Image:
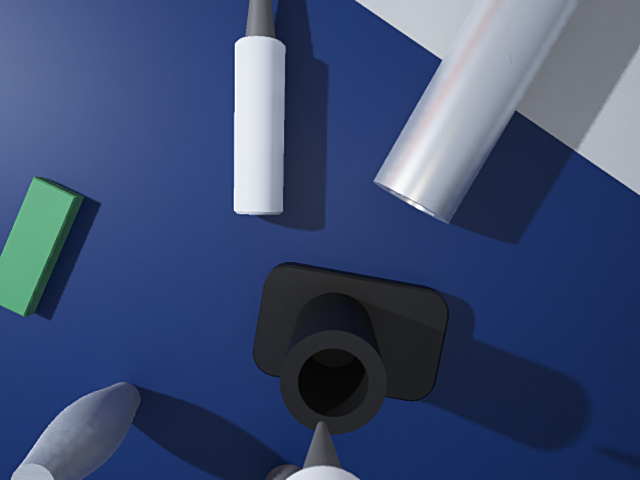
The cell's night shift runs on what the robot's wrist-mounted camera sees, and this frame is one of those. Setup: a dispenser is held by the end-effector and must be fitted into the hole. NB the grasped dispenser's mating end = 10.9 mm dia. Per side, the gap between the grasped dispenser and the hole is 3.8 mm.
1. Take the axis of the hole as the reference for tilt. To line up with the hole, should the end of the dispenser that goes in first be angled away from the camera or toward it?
toward
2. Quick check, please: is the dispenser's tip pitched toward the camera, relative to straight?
No
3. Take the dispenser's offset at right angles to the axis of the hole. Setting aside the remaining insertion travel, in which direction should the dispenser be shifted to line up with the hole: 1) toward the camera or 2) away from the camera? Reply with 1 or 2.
1
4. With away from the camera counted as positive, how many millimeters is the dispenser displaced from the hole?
4.8 mm
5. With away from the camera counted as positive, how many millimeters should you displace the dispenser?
-4.8 mm
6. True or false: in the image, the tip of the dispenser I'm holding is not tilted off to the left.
False
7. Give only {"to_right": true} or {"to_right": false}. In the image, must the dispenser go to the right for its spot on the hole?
{"to_right": true}
